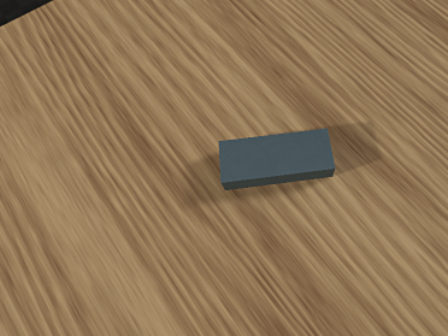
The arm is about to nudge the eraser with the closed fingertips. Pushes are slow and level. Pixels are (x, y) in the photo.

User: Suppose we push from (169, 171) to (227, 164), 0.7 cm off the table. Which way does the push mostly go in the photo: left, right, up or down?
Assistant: right

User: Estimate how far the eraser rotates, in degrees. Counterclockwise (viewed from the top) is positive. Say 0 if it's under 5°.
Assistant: 0
